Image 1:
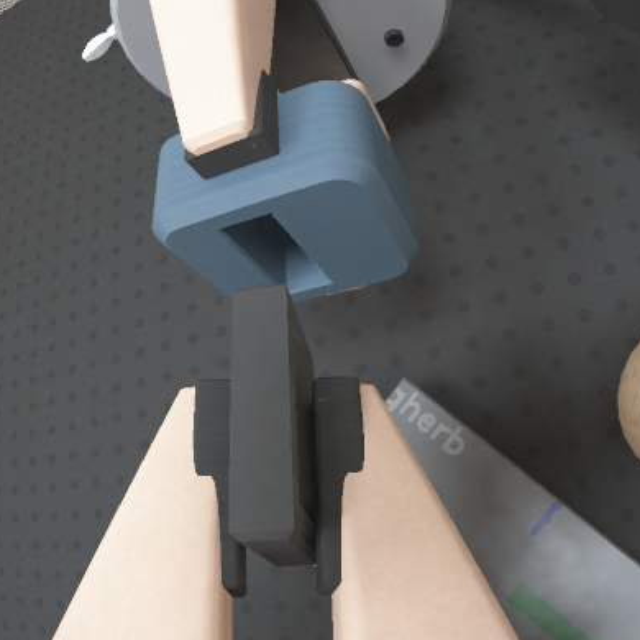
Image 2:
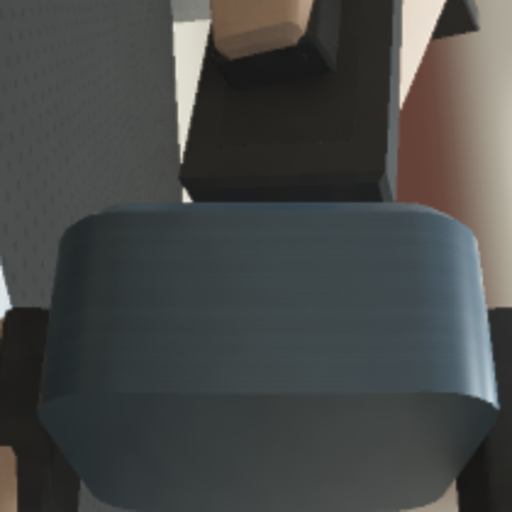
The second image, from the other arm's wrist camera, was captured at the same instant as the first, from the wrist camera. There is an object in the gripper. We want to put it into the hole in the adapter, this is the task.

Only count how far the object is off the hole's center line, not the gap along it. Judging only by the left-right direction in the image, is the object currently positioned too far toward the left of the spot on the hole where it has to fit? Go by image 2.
No
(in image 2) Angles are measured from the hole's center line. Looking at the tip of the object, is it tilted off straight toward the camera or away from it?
Away
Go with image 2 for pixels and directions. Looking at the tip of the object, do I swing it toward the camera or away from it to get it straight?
Toward
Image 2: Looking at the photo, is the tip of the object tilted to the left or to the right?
To the left.
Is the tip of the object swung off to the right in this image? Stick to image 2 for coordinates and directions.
No.
